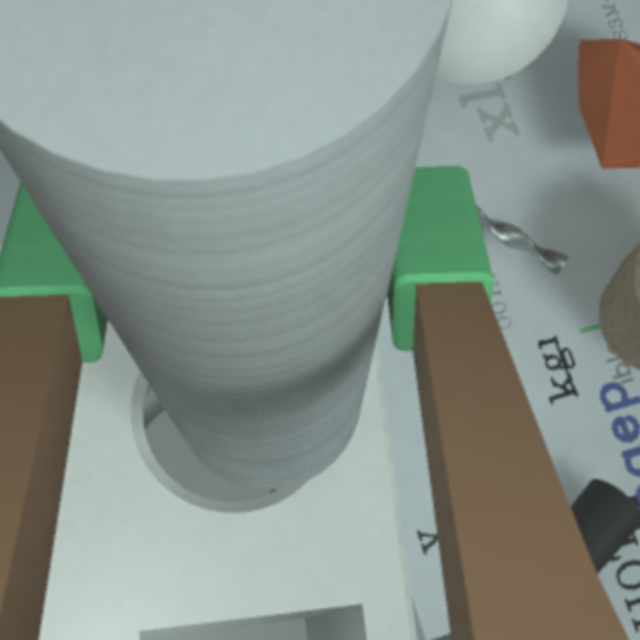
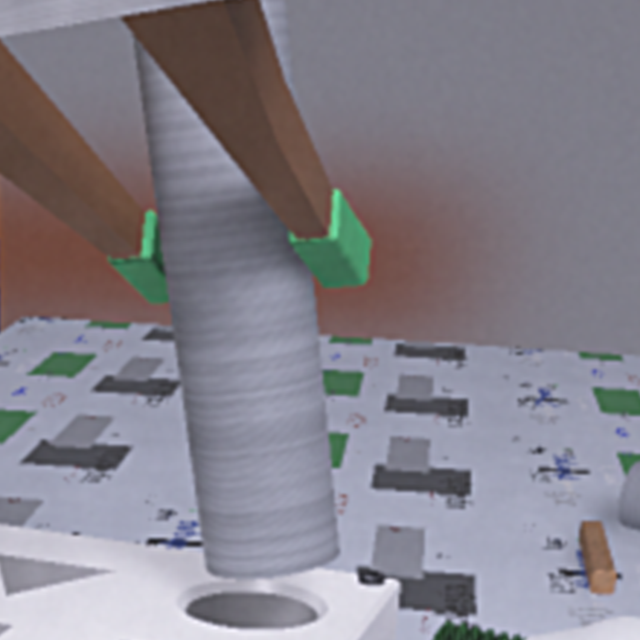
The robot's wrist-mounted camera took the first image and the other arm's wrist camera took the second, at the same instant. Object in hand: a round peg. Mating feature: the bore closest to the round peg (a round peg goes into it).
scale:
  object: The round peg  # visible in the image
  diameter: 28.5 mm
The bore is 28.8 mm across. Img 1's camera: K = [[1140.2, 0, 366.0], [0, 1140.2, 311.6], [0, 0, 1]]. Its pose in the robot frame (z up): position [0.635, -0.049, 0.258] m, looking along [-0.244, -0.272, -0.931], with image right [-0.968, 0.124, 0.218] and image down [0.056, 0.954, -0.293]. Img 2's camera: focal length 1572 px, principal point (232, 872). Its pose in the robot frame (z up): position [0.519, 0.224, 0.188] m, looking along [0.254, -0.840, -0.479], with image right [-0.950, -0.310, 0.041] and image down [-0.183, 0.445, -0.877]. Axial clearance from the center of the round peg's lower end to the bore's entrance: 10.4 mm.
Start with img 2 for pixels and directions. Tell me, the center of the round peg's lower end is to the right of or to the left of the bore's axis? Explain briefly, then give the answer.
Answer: Tip at (272, 560), bore at (252, 604)
Gap along the axis ≈ 10.4 mm
Pushed straight in, it lands at (270, 607)
Its miss has a component of 18.2 px to the right
Scale that way ≈ 4.67 px/mm
Offset = 18.2 / 4.67 = 3.9 mm
=> Right
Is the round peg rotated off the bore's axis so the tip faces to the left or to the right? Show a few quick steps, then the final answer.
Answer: Tip at (272, 560)
50 mm back along its center line: (243, 311)
If it were straight, that would be at (286, 311)
The difference has a component of 42.8 px to the left
At about 5.1 px/mm, that's 42.8 / 5.1 = 8.4 mm
Its tail end leans asin(8.4 / 50) = 10° that way, so its tip points to the right
=> Right
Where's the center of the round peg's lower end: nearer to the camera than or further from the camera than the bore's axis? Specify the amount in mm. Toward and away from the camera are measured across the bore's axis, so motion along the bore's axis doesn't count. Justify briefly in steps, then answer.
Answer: Img 2: tip at (272, 560), bore at (252, 604)
Img 1: tip at (268, 396), bore at (234, 410)
Let g be the gap along the axis, d the offset away from img 2's camera, and s the offset to the right in img 2
s ≈ 3.9 mm
In img 2 it looks 9.3 mm out along the axis: 0.95 g + 0.32 d = 9.3
In img 1 it looks 3.7 mm across the axis (right is positive): -0.75 d + 0.67 s = 3.7
Solving: g = 10.3 mm, d = -1.4 mm
=> 1.4 mm nearer
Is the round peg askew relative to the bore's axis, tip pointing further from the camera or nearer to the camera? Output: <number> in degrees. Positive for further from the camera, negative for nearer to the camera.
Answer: -3
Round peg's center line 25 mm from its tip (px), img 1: (262, 358)
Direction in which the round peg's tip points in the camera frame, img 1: [-0.05, 0.27, 0.96]
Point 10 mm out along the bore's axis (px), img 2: (254, 558)
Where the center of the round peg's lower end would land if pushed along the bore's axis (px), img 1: (259, 411)
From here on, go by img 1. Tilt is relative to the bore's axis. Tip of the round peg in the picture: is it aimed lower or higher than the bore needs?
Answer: higher
